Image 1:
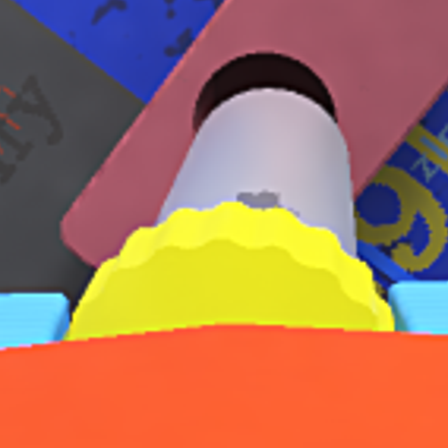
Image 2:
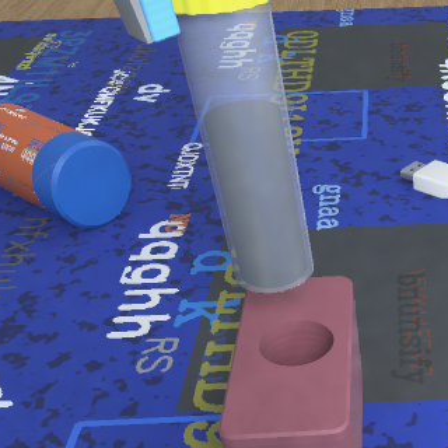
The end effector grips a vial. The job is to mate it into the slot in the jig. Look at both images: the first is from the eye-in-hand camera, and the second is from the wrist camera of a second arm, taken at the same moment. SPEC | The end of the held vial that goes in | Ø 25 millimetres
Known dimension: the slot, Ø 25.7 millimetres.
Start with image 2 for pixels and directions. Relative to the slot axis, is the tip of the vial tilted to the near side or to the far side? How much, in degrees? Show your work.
If it were straight, the vial would be seen about 58° from end-on
It's seen about 60° from end-on
Its rear end leans 60 - 58 = 2° to the far side, so its tip points to the near side
=> Near side, 2°
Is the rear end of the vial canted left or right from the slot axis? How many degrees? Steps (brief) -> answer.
Tip at (275, 274)
50 mm back along its center line: (243, 119)
If it were straight, that would be at (247, 120)
The difference has a component of 3.8 px left
At about 3.65 px/mm, that's 3.8 / 3.65 = 1.0 mm
Its rear end leans asin(1.0 / 50) = 1° that way, so its tip points right
=> Left, 1°
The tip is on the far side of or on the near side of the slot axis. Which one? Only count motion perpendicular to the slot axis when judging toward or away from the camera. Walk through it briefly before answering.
Tip at (275, 274), slot at (296, 342)
Gap along the axis ≈ 27.3 mm
Pushed straight in, it lands at (287, 342)
Its miss has a component of 1.7 px to the far side
Scale that way ≈ 1.75 px/mm
Offset = 1.7 / 1.75 = 1.0 mm
=> Far side
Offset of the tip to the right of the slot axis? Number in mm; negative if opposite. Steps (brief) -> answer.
Tip at (275, 274), slot at (296, 342)
Gap along the axis ≈ 27.3 mm
Pushed straight in, it lands at (287, 342)
Its miss has a component of 8.6 px left
Scale that way ≈ 2.94 px/mm
Offset = 8.6 / 2.94 = 2.9 mm
=> -2.9
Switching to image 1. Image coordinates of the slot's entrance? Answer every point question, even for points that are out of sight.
(264, 124)
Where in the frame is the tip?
(269, 166)
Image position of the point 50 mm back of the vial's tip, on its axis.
(252, 261)
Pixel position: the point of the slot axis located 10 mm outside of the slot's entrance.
(261, 134)
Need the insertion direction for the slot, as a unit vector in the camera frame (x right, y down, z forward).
[0.09, -0.25, 0.97]
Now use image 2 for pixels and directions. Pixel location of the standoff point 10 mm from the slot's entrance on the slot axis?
(292, 318)
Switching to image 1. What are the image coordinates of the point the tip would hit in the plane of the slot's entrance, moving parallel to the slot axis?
(276, 136)
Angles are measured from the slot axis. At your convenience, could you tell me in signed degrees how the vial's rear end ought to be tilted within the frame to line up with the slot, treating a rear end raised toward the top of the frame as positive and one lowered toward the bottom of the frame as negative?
+2°
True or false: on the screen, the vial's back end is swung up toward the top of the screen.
False
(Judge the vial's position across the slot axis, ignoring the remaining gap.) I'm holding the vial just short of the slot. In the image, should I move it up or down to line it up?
up
